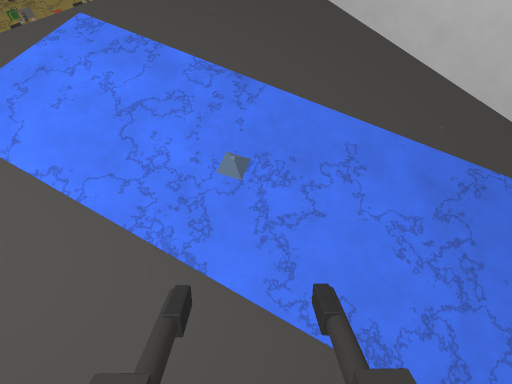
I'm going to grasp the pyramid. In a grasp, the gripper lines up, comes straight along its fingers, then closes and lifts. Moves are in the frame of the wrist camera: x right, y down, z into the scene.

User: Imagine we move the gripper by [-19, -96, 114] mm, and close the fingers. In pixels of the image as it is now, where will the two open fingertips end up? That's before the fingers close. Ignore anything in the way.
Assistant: [199, 160] and [271, 160]

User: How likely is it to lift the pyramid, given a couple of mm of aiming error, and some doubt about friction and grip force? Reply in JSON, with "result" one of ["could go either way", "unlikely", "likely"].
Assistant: {"result": "unlikely"}

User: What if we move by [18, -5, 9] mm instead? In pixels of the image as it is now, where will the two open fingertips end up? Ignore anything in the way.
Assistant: [222, 281] and [336, 280]
